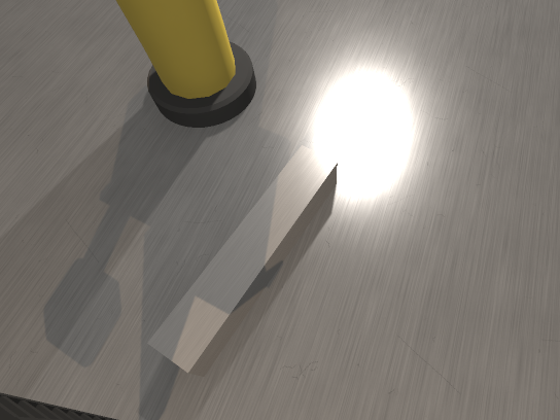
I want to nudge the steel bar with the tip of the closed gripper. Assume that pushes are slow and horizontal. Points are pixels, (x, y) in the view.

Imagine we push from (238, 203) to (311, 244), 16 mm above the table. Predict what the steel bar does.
It slides, and turns clockwise by about 35° (seen from above).
